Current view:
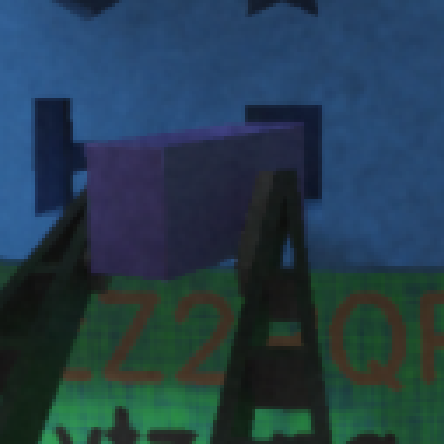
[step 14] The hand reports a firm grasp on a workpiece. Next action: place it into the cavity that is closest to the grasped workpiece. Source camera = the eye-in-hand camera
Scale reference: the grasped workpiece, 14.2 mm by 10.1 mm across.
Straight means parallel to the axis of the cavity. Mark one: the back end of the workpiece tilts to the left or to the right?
left
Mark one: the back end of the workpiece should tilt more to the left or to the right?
right
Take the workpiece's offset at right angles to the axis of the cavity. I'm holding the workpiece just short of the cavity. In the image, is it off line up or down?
down
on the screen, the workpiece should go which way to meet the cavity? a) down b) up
b
